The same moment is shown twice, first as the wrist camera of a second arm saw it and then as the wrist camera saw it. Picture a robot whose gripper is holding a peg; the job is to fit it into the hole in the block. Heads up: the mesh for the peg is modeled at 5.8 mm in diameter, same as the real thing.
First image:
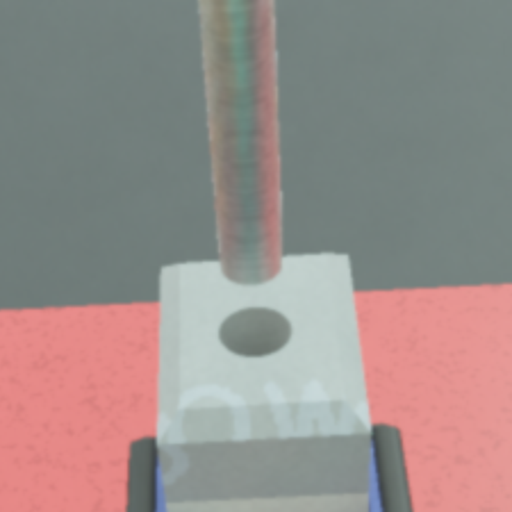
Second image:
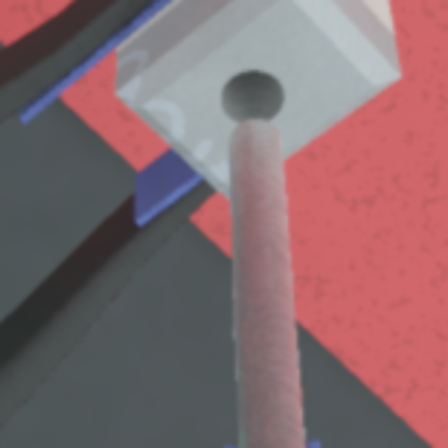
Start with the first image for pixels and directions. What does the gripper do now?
It's lined up and straight, so push it straight in.
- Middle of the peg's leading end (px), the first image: (251, 265)
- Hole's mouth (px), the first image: (255, 331)
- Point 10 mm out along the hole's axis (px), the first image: (250, 251)
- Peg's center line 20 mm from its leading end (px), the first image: (240, 74)
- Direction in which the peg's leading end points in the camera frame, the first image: [0.10, 0.66, 0.74]
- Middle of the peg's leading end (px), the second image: (254, 142)
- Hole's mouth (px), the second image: (252, 98)
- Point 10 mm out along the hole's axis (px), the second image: (255, 150)
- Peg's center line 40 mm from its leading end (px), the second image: (268, 397)
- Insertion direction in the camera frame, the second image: [0.02, -0.72, 0.69]
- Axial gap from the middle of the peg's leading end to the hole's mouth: 8.4 mm
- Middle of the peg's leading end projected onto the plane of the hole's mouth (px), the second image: (252, 98)
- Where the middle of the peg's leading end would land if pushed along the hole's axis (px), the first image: (255, 331)
